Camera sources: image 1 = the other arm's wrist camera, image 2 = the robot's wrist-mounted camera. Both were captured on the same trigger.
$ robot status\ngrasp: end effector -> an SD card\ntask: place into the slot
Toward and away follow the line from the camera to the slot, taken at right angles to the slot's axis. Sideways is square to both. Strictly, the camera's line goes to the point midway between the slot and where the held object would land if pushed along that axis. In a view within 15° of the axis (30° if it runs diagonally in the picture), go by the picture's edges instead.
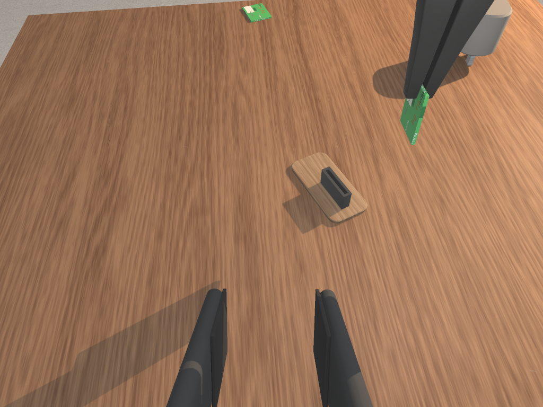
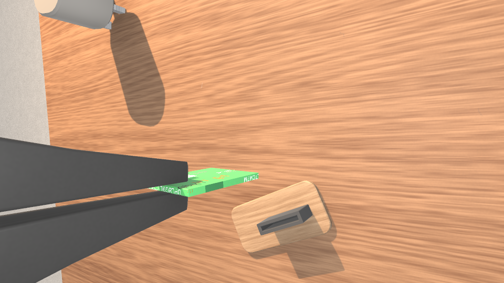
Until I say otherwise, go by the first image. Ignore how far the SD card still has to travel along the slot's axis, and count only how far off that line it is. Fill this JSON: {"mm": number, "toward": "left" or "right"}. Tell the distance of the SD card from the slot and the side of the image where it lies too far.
{"mm": 36.0, "toward": "right"}
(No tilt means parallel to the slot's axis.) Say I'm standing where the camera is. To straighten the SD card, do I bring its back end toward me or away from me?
Toward
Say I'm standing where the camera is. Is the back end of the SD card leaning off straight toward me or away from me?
Away
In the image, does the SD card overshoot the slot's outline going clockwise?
Yes.
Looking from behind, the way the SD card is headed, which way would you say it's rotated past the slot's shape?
Clockwise.
